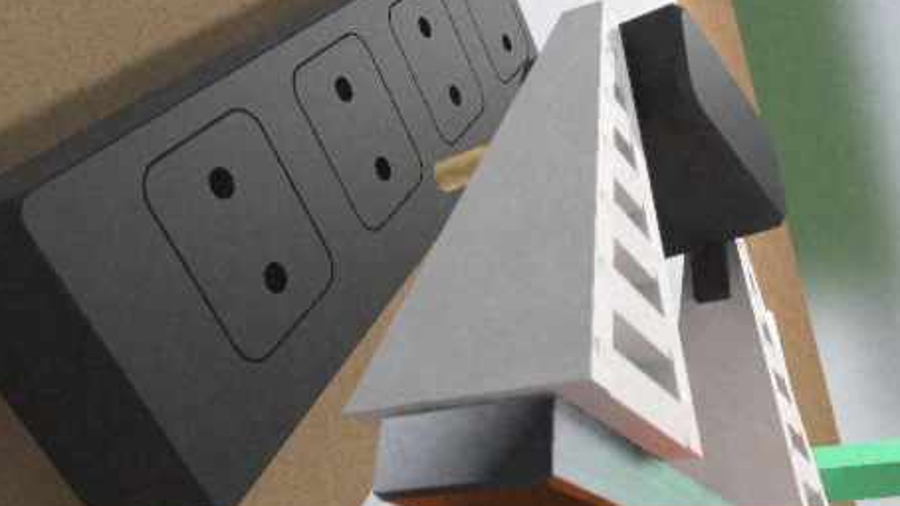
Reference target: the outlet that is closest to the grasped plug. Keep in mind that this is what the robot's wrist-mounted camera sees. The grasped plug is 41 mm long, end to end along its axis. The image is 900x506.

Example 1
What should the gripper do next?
Swing the grasped plug's back end 5 degrees toward the bottom of the picture, pivoting on its tip. Turn it 33 degrees clockwise, as seen from its back end. Shift the grasped plug 0.0045 m toward the top of the picture and 0.0027 m to the far side. Then push it straight in.
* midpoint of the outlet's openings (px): (249, 231)
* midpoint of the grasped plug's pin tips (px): (479, 206)
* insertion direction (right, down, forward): [-0.91, 0.22, 0.34]
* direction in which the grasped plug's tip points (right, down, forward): [-0.88, 0.30, 0.37]

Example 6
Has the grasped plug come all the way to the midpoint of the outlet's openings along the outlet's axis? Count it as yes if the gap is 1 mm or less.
no
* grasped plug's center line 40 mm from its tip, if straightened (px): (740, 146)
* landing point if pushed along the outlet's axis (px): (244, 260)
